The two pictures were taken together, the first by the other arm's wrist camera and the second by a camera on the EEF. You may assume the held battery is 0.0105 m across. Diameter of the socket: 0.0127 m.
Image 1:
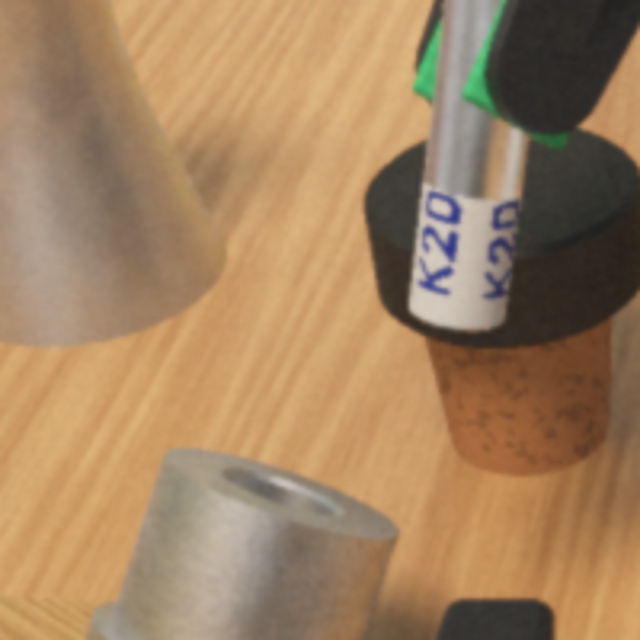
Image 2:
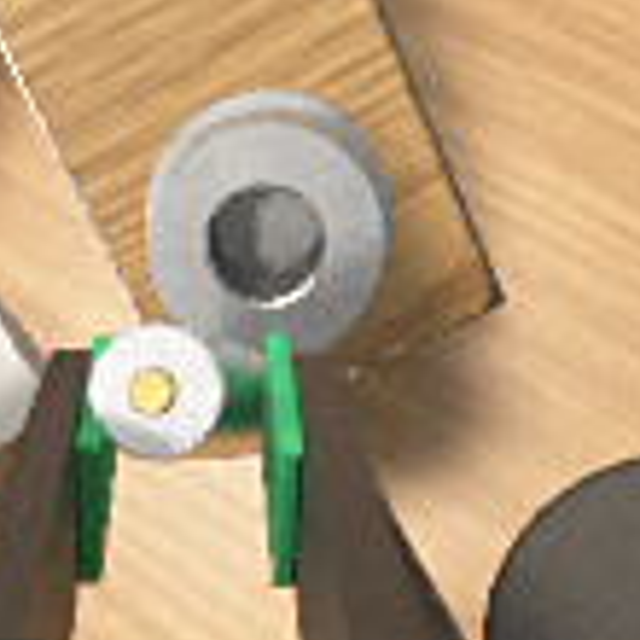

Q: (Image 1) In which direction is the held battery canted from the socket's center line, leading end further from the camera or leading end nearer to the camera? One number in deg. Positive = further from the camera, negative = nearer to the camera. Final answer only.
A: 14
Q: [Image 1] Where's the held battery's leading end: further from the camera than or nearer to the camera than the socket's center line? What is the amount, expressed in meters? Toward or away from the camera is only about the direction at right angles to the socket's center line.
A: 0.0037 m further
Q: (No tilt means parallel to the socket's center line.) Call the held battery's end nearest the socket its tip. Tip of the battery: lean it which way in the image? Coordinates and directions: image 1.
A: Left
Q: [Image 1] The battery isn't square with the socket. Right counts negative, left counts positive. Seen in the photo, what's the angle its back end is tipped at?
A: 12°
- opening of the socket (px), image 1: (283, 492)
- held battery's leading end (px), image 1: (456, 315)
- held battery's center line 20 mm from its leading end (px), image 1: (479, 134)
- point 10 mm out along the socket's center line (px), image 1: (312, 406)
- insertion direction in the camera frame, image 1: [-0.35, 0.91, 0.20]
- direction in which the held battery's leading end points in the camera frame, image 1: [-0.16, 0.88, 0.45]
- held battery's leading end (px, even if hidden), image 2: (248, 406)
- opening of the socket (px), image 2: (264, 246)
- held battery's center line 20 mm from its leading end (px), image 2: (213, 400)
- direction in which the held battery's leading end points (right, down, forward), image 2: [0.24, -0.12, 0.96]
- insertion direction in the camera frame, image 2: [0.11, -0.40, 0.91]
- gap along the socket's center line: 0.0244 m
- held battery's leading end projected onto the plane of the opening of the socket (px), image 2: (254, 351)
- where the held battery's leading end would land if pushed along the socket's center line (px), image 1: (384, 520)
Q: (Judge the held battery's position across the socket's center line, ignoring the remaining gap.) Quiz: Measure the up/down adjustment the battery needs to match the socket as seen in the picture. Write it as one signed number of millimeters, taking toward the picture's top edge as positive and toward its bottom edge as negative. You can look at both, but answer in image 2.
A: +12.0 mm
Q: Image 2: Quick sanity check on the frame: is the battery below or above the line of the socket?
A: Below
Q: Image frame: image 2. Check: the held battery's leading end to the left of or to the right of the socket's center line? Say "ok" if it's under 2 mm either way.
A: ok
